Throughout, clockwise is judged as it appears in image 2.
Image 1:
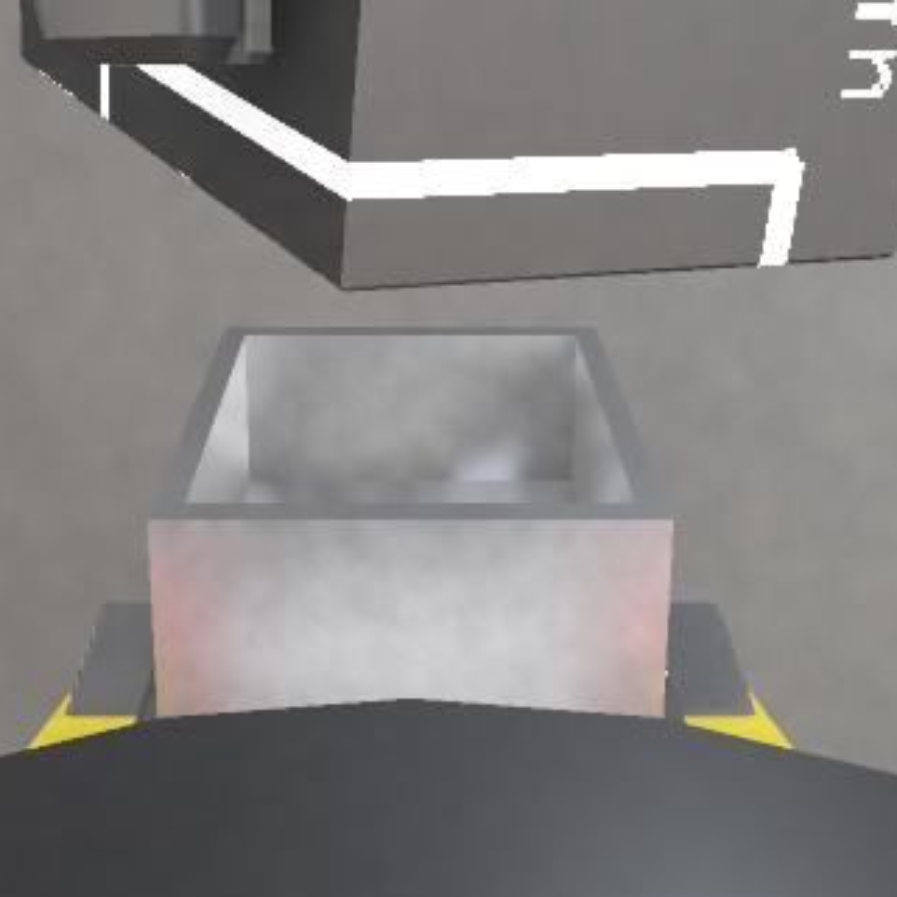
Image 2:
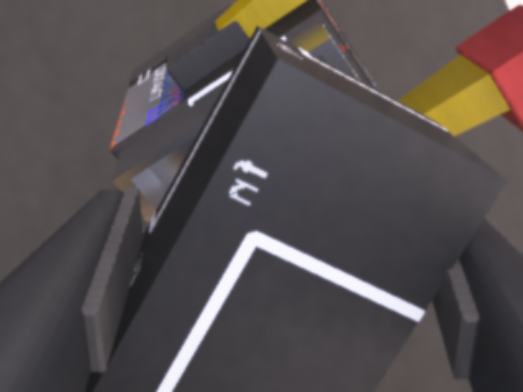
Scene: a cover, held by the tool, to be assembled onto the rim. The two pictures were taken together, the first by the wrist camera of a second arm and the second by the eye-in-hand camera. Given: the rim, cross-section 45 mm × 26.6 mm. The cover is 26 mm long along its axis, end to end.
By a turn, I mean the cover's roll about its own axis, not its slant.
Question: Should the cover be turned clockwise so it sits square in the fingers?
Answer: No
